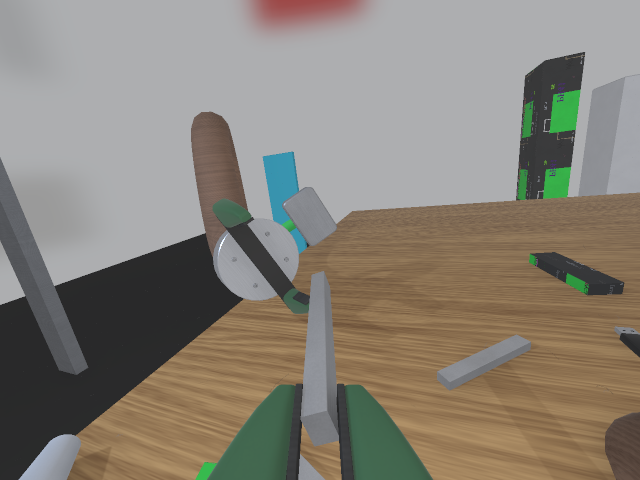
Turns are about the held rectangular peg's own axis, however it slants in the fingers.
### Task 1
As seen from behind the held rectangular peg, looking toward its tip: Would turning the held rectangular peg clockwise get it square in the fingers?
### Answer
yes

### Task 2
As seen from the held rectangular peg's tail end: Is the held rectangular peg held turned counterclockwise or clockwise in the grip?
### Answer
counterclockwise

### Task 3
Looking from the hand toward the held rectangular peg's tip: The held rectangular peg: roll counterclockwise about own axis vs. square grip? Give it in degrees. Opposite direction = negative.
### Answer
19
